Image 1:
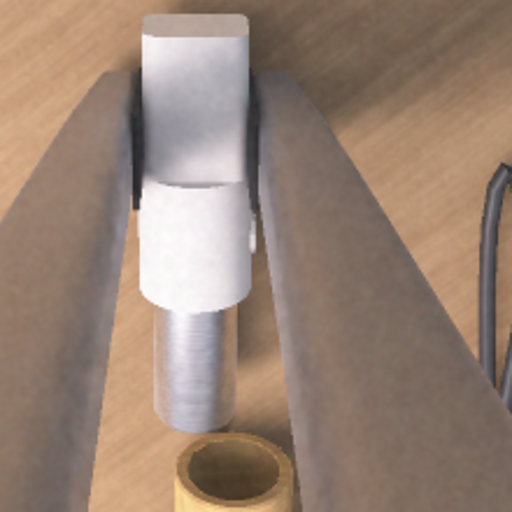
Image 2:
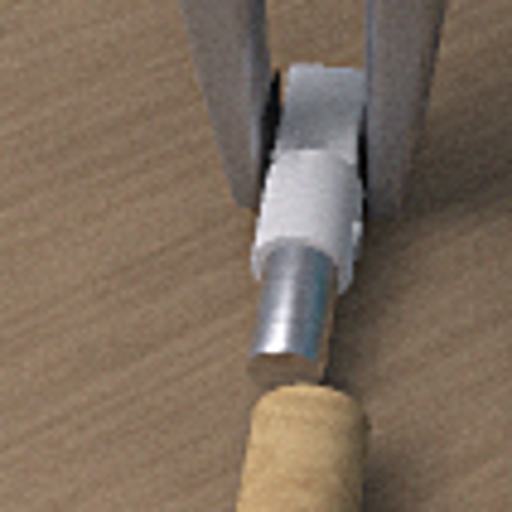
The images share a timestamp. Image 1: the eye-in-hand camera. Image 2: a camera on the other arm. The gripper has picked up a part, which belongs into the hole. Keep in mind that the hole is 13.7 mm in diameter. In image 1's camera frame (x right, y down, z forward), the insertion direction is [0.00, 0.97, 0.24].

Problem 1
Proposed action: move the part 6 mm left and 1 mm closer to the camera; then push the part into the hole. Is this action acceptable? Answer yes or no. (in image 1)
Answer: No. That move goes the wrong way. Shift the part 6 mm right and 1 mm closer to the camera. Then slide it straight in.
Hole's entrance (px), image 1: (233, 467)
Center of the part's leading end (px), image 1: (195, 409)
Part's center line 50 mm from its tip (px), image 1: (195, 88)
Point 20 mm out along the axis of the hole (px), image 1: (234, 348)
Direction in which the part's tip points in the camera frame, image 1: [0.00, 0.97, 0.24]
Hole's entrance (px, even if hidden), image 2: (312, 419)
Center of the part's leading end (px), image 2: (283, 373)
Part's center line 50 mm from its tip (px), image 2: (324, 133)
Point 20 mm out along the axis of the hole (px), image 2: (329, 315)
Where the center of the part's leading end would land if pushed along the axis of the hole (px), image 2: (275, 421)
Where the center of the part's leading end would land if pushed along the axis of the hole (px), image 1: (195, 462)
